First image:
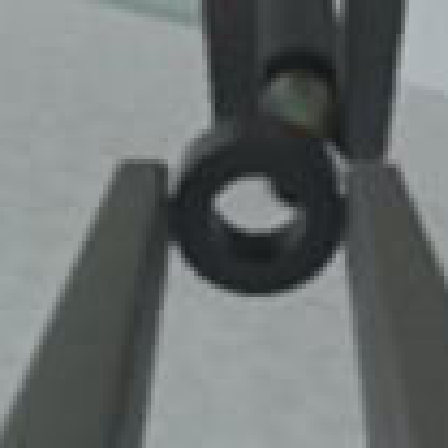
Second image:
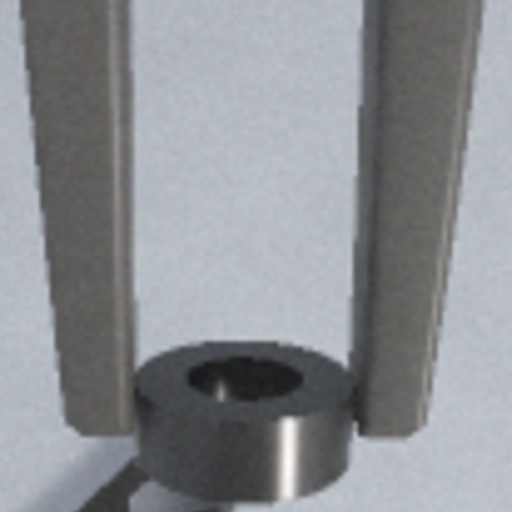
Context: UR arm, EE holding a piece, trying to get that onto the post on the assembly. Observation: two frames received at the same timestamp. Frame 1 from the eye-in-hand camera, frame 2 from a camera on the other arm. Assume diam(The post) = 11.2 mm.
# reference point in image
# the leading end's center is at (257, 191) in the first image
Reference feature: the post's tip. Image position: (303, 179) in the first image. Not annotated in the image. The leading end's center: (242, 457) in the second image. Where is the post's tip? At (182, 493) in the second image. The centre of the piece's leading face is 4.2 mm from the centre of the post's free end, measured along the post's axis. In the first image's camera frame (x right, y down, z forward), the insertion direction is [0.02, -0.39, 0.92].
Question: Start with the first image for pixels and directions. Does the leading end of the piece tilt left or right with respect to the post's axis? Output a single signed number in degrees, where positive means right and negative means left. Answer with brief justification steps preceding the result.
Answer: Leading end at (257, 191)
10 mm back along its center line: (257, 225)
If it were straight, that would be at (257, 225)
The difference has a component of 0.0 px right
At about 8.11 px/mm, that's 0.0 / 8.11 = 0.0 mm
Its back end leans asin(0.0 / 10) = 0° that way
Answer: 0

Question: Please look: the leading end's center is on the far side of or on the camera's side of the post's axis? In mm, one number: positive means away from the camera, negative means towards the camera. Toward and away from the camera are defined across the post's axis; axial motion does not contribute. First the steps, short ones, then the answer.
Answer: The first image: leading end at (257, 191), post at (303, 179)
The second image: leading end at (242, 457), post at (182, 493)
Let g be the gap along the axis, d the offset away from the first image's camera, and s the offset to the right in the first image
s ≈ -6.2 mm
In the first image it looks 1.1 mm out along the axis: 0.42 g + 0.91 d + 0.04 s = 1.1
In the second image it looks 3.7 mm out along the axis: 0.9 g + 0.44 d - 0.02 s = 3.7
Solving: g = 4.2 mm, d = -0.5 mm
Answer: -0.5
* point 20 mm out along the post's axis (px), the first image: (309, 249)
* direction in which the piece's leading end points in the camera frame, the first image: [0.02, -0.39, 0.92]
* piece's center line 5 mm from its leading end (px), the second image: (243, 411)
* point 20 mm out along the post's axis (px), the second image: (182, 308)
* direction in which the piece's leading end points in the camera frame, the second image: [0.00, 0.89, 0.47]
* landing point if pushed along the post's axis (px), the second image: (242, 494)
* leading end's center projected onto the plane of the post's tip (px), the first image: (257, 177)
